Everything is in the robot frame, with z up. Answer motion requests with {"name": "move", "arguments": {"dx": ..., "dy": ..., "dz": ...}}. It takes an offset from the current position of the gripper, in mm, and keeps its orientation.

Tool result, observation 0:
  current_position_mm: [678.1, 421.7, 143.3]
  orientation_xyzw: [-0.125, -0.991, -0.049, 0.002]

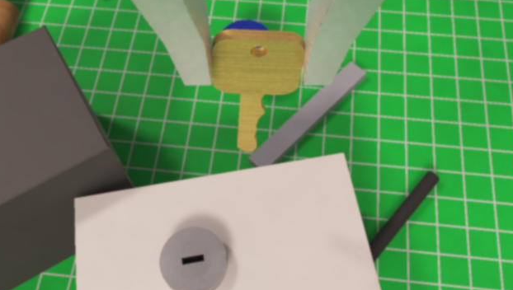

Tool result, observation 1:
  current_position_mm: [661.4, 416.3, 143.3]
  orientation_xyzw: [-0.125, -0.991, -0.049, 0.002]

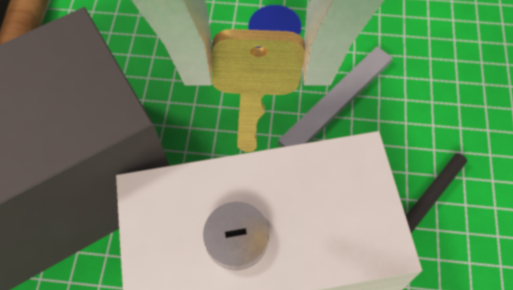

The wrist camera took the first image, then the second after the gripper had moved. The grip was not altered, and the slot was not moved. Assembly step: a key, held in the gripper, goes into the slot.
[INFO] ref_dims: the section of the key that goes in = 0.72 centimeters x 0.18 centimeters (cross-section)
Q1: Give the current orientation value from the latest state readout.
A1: [-0.125, -0.991, -0.049, 0.002]
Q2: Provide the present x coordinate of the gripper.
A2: 661.4
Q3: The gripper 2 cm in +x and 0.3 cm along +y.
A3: {"name": "move", "arguments": {"dx": 20.0, "dy": 3.0, "dz": 0.0}}
